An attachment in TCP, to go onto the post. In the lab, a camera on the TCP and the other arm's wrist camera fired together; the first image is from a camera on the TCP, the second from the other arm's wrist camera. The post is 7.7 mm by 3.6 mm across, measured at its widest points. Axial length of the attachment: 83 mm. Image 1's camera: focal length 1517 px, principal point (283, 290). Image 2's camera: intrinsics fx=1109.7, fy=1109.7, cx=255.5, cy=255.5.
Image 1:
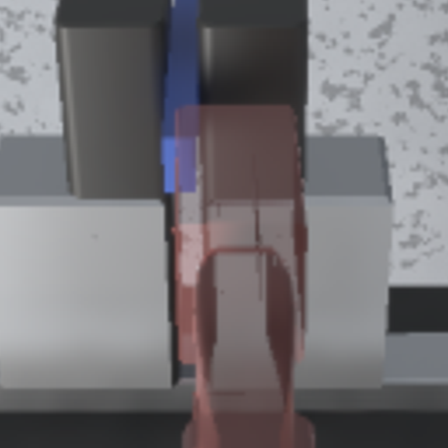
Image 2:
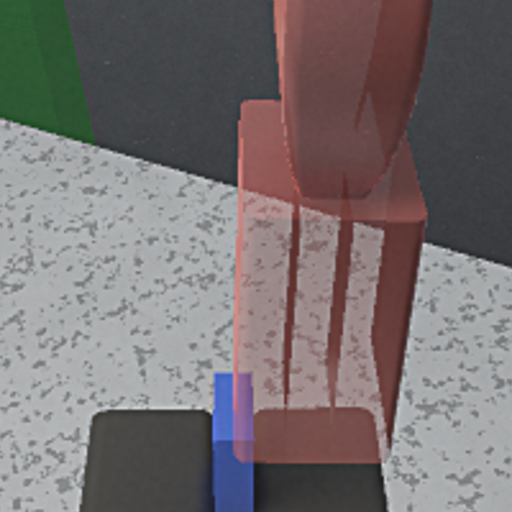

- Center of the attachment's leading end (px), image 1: (236, 171)
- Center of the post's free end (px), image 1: (179, 165)
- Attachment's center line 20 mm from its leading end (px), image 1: (240, 270)
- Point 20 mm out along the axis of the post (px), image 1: (172, 283)
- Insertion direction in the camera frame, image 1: [-0.01, -0.67, 0.74]
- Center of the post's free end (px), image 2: (233, 405)
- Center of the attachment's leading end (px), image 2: (306, 393)
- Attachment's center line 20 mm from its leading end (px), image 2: (323, 204)
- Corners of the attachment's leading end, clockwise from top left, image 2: (232, 330), (369, 332), (390, 466), (234, 464)
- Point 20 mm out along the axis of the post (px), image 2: (231, 239)
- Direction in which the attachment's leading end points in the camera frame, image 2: [-0.04, 0.81, 0.59]
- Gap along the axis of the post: 1.3 mm
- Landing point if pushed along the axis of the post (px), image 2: (305, 403)
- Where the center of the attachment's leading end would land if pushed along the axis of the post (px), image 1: (236, 164)
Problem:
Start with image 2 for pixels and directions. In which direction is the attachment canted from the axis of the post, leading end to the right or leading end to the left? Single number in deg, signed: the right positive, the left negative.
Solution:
-1
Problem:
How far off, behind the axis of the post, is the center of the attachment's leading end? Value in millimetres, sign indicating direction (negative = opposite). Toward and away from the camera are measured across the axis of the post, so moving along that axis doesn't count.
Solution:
+0.5
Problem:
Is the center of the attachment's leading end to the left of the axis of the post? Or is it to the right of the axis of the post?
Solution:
Right
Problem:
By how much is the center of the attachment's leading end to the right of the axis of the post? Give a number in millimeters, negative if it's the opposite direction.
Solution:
+6.4
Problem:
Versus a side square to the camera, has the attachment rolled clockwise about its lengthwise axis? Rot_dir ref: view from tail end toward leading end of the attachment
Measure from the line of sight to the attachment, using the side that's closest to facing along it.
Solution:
No
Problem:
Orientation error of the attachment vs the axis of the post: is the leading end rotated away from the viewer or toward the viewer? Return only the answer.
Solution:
Toward
